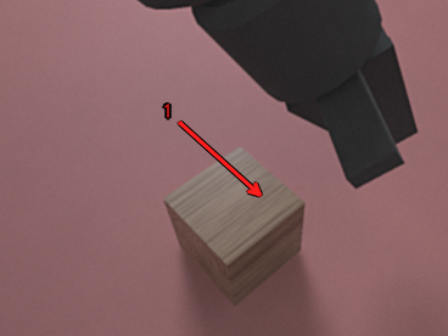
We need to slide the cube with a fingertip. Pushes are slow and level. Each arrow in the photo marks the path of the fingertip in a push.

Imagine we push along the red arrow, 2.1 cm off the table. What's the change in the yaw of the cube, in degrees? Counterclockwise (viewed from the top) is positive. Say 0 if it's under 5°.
-23
